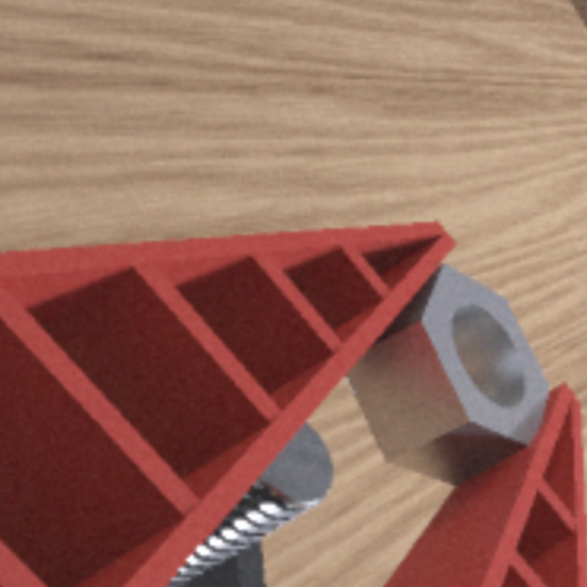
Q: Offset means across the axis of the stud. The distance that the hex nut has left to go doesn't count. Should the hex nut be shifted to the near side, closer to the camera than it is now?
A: Yes
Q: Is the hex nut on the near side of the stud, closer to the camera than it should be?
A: No
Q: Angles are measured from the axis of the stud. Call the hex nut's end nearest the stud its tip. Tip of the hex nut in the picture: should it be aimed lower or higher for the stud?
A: lower
